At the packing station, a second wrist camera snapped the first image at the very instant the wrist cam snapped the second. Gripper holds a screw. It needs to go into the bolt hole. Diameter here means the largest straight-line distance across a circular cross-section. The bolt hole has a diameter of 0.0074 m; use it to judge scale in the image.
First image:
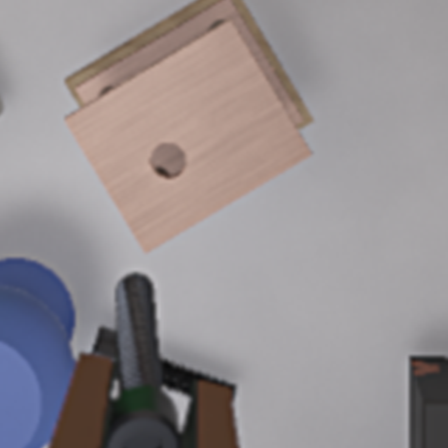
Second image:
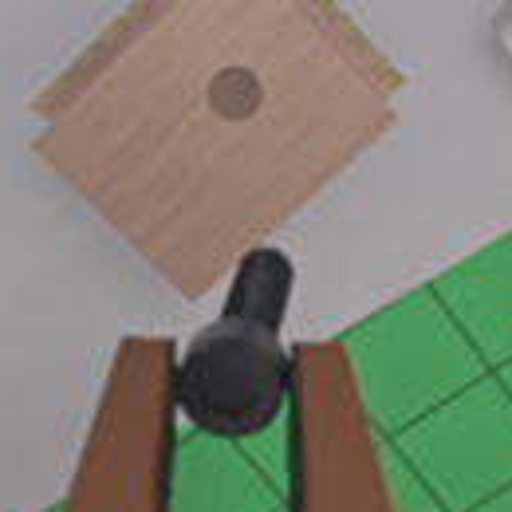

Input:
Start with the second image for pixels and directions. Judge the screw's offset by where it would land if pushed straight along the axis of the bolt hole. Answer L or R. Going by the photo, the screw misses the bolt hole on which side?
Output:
R

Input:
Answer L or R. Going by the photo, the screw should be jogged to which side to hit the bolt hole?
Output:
L

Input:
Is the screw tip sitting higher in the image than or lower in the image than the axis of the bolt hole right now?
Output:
lower

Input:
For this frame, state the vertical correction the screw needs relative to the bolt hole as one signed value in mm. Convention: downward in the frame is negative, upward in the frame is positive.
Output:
+3.7 mm

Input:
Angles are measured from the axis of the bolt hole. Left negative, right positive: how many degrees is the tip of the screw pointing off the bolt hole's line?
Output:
6°

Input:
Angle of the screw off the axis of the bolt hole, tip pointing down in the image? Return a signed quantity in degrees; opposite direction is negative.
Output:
+3

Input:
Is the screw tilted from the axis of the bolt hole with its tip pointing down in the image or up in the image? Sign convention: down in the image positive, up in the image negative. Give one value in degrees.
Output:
+3
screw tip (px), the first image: [135, 290]
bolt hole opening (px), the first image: [168, 160]
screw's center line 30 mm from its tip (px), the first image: [142, 439]
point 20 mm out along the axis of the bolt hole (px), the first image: [164, 204]
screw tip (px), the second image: [266, 272]
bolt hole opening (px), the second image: [234, 93]
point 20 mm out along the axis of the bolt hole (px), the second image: [233, 134]
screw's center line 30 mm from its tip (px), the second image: [231, 382]
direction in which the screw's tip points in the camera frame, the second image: [0.09, -0.43, 0.90]
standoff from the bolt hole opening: 57.9 mm
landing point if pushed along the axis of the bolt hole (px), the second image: [261, 120]
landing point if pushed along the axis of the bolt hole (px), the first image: [154, 139]
